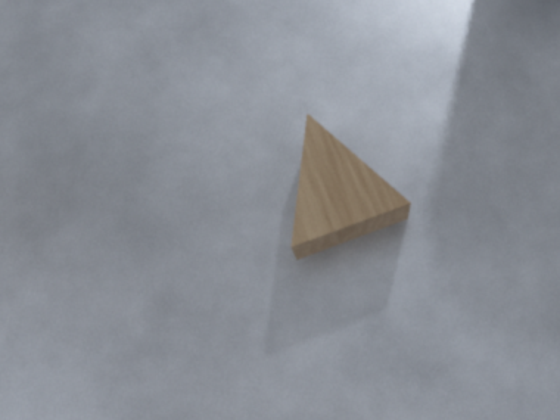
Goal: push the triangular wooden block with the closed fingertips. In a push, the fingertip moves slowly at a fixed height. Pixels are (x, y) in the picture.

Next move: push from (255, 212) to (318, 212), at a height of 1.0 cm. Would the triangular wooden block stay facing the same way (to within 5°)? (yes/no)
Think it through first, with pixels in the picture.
In the picture, it goes mostly right.
The center of mass is at (337, 194).
The push's line passes below the center of mass.
Pushing right, below the center of mass, turns it counterclockwise.
Answer: no
